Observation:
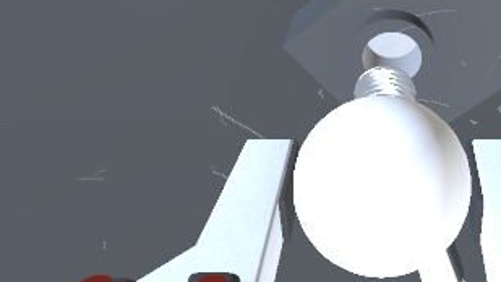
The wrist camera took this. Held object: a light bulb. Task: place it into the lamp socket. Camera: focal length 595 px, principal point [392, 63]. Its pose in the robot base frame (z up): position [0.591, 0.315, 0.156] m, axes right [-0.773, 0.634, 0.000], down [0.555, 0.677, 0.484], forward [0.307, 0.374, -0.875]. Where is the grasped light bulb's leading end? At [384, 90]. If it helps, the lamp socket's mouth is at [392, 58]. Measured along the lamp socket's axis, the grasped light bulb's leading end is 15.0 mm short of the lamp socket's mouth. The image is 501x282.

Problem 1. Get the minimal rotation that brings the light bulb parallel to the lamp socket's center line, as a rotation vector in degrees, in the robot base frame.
[-1, 0, 0]
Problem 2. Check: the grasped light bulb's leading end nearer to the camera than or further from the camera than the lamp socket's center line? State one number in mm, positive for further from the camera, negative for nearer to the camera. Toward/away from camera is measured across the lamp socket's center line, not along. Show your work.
Leading end at [384, 90], lamp socket at [392, 58]
Gap along the axis ≈ 15.0 mm
Pushed straight in, it lands at [385, 59]
Its miss has a component of 0.4 px further from the camera
Scale that way ≈ 3.54 px/mm
Offset = 0.4 / 3.54 = 0.1 mm
=> 0.1
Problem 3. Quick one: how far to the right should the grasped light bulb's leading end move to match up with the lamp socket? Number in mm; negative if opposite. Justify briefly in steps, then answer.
Leading end at [384, 90], lamp socket at [392, 58]
Gap along the axis ≈ 15.0 mm
Pushed straight in, it lands at [385, 59]
Its miss has a component of 6.5 px to the left
Scale that way ≈ 4.03 px/mm
Offset = 6.5 / 4.03 = 1.6 mm
=> 1.6
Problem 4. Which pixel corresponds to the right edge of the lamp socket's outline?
[421, 59]
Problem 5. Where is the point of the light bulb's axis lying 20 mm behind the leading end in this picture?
[383, 143]
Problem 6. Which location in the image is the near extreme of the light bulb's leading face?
[385, 64]
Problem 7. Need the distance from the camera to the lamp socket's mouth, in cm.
14.8 cm
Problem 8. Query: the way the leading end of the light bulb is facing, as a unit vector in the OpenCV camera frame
[0.00, -0.47, 0.88]
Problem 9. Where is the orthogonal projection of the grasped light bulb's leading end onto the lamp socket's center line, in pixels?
[392, 90]
